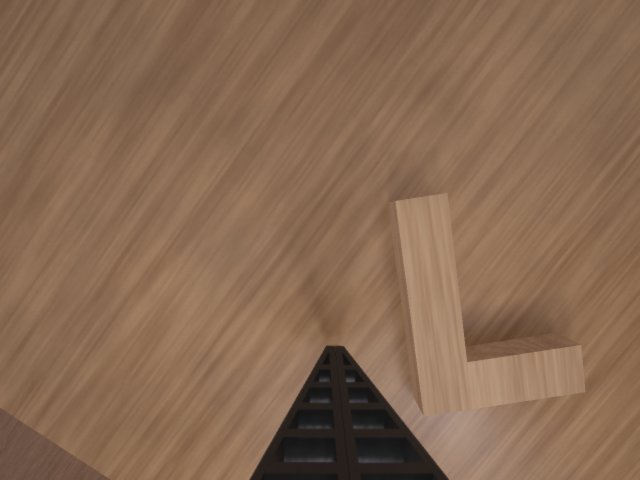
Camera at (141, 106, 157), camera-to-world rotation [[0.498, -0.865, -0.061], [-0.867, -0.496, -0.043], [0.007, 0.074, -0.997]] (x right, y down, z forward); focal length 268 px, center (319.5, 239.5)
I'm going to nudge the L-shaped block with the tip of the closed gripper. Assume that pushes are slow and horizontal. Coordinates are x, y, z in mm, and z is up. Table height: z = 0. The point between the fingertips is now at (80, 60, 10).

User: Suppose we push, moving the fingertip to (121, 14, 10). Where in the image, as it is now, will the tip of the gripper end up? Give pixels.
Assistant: (441, 333)

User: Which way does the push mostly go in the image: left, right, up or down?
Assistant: right

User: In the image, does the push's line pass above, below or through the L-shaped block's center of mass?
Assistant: Through it

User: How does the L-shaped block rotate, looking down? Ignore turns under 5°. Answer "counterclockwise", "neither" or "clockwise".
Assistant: neither

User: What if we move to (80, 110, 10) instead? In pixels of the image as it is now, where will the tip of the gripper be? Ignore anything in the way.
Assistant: (257, 311)
